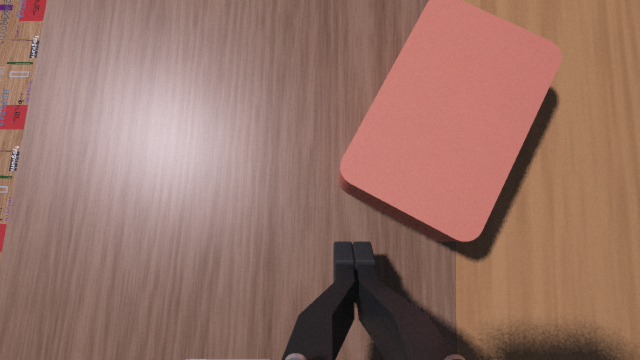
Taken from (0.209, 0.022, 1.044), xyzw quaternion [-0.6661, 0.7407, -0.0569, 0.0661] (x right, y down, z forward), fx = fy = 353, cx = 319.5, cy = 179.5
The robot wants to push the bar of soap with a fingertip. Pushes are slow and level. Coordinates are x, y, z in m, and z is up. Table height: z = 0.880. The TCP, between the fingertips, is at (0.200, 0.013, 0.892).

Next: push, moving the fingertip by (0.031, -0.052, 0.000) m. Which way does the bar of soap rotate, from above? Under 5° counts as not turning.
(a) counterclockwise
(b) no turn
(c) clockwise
a
